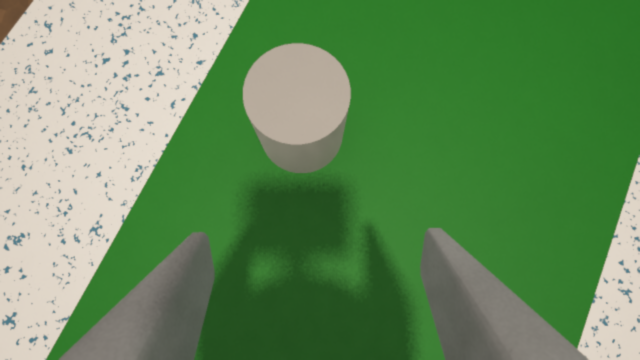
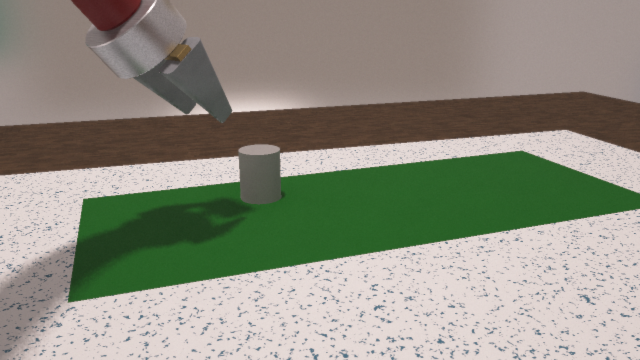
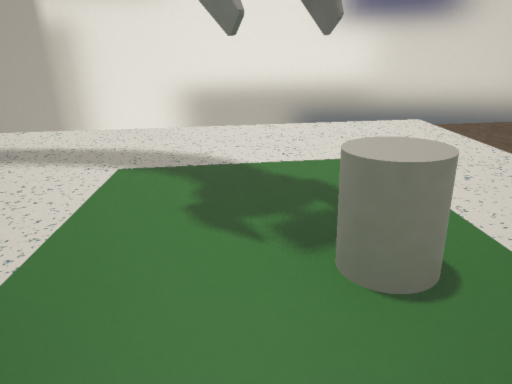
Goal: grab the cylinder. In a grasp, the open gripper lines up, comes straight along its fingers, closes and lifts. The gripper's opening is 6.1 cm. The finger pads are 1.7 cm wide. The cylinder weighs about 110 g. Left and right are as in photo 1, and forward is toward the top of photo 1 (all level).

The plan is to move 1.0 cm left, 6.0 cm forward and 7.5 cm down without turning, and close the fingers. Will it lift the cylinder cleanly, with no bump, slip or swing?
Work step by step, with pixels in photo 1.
Open fingertips: (237, 134) and (358, 132)
Their height above the table: 4.2 cm
Way in: clear.
The fingers overlap it by 2.2 cm from their tips.
Width at the pads: 4.5 cm
Once gripped, the pads press on it about 20° from head-on.
Weight: about 110 g
Center of mass: (299, 115)
The pads can hold that.
Answer: Yes

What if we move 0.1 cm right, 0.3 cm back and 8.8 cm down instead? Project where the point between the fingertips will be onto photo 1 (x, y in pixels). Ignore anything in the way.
(319, 262)

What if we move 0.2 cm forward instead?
(317, 244)

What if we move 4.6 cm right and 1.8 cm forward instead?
(473, 192)

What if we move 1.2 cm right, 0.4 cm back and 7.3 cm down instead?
(343, 264)

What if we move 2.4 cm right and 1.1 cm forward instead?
(397, 216)

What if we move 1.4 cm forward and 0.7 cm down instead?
(317, 208)

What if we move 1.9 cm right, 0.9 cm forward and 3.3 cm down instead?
(368, 230)
